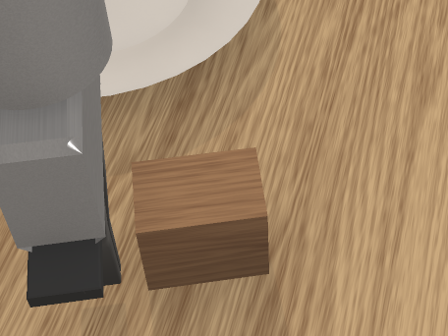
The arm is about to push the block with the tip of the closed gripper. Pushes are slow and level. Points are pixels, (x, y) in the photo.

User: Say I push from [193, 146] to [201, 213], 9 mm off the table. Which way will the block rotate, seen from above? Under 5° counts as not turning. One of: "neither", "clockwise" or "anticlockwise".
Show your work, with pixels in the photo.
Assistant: In the photo, it goes mostly down.
The center of mass is at [201, 219]. Projected to the push's height, it's at [203, 234].
The push's line passes through the center of mass.
Pushing down, through the center of mass, slides it with almost no turn.
Answer: neither
